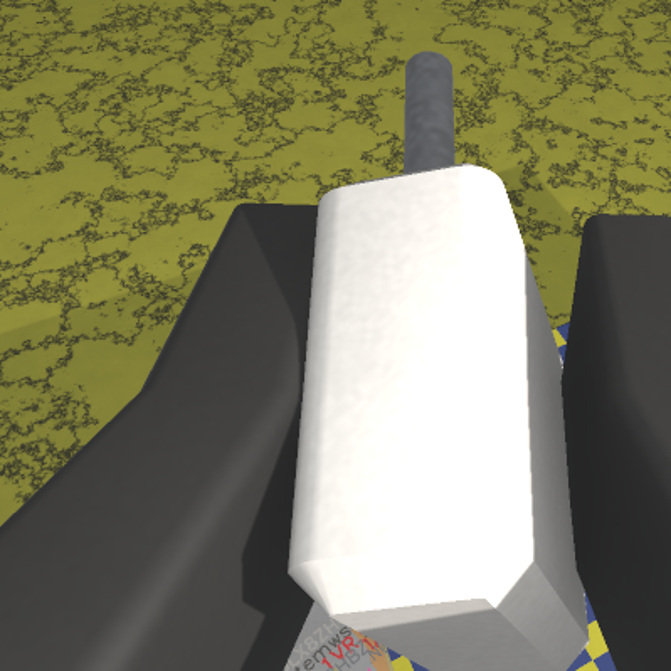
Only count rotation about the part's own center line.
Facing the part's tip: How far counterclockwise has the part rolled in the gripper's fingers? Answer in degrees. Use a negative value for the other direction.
-15
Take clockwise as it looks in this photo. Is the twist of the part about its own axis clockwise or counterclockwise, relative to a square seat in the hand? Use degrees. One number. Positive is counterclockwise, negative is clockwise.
15
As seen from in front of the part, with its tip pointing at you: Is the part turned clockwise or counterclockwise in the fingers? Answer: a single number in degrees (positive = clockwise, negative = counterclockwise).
15
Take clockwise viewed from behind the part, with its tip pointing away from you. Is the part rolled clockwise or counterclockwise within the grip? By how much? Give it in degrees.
counterclockwise, 15°
